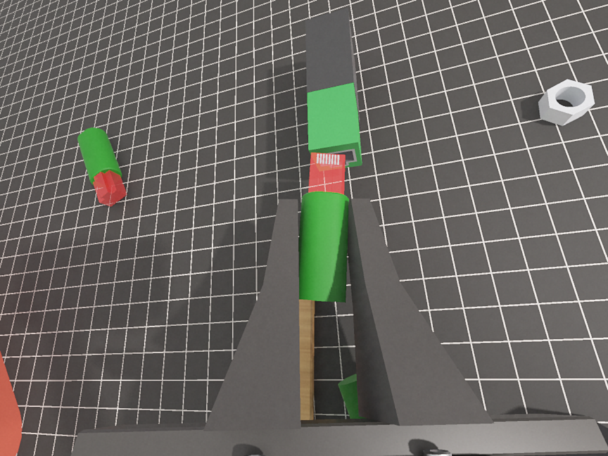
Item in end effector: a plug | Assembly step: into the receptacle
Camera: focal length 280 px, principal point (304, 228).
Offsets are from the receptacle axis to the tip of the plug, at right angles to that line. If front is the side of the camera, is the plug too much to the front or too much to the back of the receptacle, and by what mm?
Too much to the front, 5.6 mm.
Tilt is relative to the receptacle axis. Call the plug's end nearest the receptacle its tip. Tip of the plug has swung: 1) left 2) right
2
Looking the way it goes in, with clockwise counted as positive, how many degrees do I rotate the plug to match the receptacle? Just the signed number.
-17
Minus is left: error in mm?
-3.4 mm
